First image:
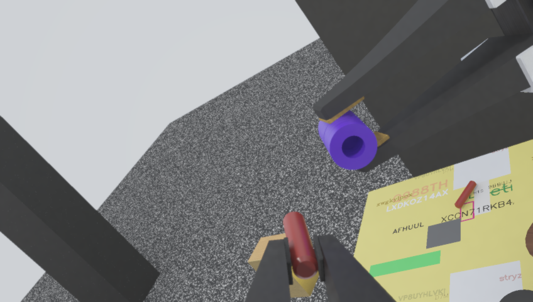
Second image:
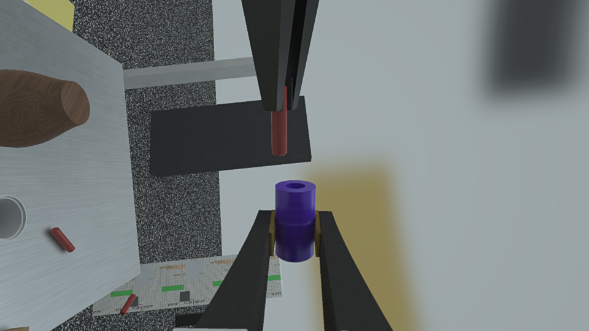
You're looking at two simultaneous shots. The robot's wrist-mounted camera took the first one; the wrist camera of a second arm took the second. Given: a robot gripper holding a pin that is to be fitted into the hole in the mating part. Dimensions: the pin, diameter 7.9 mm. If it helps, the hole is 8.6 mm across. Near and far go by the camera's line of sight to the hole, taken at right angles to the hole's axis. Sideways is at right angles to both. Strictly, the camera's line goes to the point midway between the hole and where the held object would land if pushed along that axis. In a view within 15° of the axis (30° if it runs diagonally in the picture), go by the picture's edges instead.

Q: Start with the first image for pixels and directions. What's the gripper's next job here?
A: Shift the pin 30 mm to the right and 15 mm nearer to the camera. Then guide it straight in.
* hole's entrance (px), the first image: (353, 147)
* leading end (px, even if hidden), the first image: (293, 220)
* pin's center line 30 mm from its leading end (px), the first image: (303, 259)
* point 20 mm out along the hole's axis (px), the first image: (365, 163)
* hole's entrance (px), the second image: (295, 185)
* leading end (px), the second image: (279, 154)
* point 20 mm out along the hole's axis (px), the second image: (296, 139)
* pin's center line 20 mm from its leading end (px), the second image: (279, 116)
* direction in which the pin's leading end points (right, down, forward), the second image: [-0.01, 0.97, 0.26]
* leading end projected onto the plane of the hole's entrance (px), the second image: (279, 167)
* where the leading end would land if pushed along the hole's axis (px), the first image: (292, 213)
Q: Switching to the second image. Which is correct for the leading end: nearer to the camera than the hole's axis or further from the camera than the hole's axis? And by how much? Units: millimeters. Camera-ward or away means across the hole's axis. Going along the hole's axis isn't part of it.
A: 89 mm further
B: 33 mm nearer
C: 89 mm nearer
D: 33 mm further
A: D
